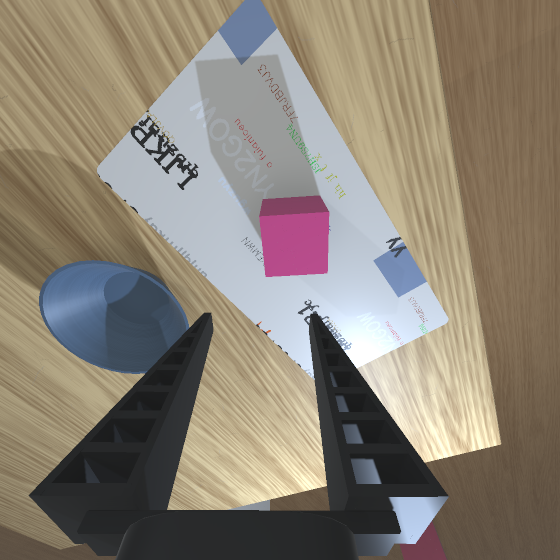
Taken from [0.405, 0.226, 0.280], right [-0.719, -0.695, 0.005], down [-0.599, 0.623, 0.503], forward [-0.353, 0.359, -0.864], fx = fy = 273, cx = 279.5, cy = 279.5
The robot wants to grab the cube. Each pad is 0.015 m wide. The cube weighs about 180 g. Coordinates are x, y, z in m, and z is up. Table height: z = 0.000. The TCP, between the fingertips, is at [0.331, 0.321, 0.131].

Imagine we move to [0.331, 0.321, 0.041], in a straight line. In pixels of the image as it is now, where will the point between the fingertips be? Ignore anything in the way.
[266, 263]

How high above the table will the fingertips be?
0.041 m

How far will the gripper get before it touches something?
About 0.074 m

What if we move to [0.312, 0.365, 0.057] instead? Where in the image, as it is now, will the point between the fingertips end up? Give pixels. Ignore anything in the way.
[249, 309]

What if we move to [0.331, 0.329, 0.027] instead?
[261, 262]
